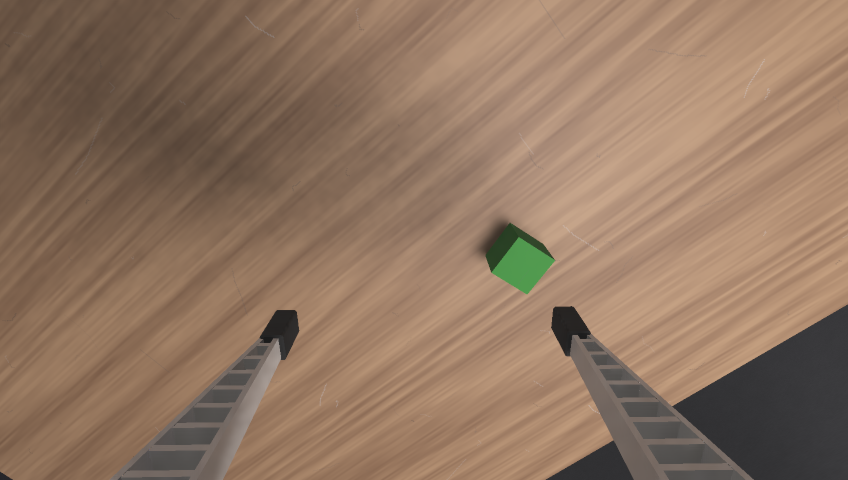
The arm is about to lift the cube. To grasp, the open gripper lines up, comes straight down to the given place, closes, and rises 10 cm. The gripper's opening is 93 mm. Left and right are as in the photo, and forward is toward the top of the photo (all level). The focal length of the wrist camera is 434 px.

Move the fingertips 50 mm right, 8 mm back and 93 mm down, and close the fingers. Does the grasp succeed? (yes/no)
yes
